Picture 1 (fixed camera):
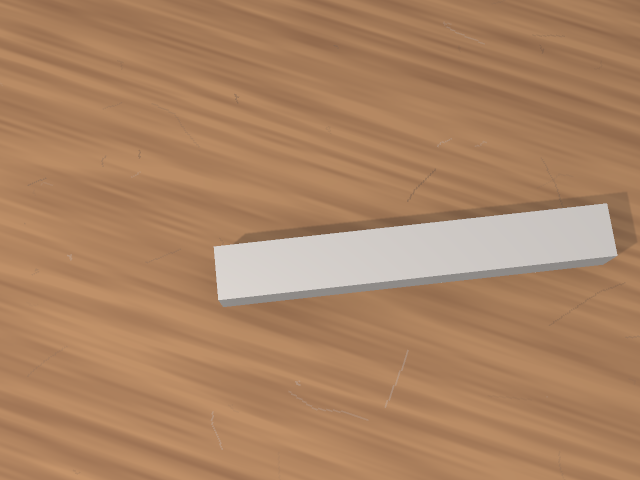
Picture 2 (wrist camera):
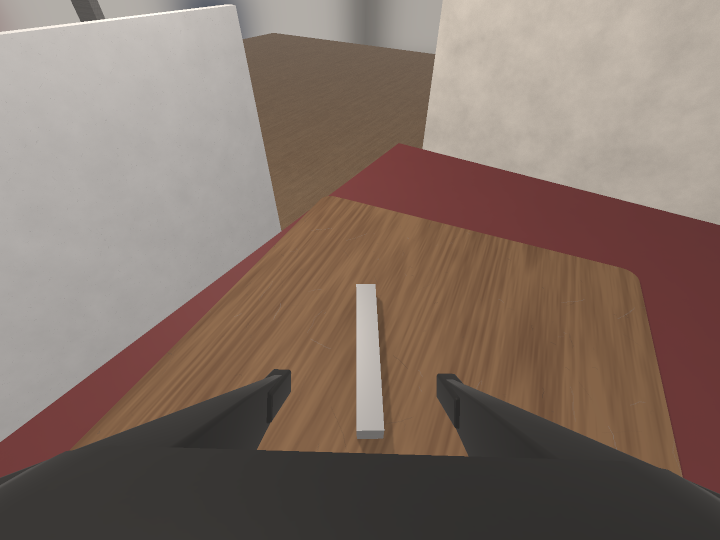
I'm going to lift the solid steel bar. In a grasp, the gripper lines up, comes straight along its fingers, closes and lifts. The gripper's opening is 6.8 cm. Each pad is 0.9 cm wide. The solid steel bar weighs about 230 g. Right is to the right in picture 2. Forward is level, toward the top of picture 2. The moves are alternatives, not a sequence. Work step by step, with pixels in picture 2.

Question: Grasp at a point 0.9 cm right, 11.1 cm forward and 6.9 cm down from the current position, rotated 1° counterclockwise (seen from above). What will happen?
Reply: Open fingertips: (332, 300) and (411, 301)
Their height above the table: 1.3 cm
Way in: clear.
The fingers overlap it by 0.5 cm from their tips.
Width at the pads: 1.6 cm
Once gripped, the pads press on it head-on.
Weight: about 230 g
Center of mass: (367, 349)
The pads can hold that.
Answer: It's held firmly, and lifts cleanly.

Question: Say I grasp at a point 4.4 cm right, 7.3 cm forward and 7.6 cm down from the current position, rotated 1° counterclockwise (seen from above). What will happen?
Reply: Open fingertips: (374, 343) and (460, 343)
Their height above the table: 0.6 cm
Way in: a finger hits the solid steel bar at (364, 355).
Answer: A finger hits the solid steel bar on the way in.

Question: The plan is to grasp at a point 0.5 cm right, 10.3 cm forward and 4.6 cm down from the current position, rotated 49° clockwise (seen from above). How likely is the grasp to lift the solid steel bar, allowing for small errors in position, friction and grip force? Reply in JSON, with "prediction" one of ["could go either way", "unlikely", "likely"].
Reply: Open fingertips: (341, 265) and (398, 314)
Their height above the table: 3.6 cm
Way in: clear.
Between the pads: nothing. They close 2.8 cm short of it.
Answer: {"prediction": "unlikely"}

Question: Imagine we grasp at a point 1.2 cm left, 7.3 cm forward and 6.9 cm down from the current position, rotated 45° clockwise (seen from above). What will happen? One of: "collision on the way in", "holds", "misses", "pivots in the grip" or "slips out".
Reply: Open fingertips: (318, 311) and (378, 365)
Their height above the table: 1.3 cm
Way in: a finger hits the solid steel bar at (378, 379).
Answer: collision on the way in
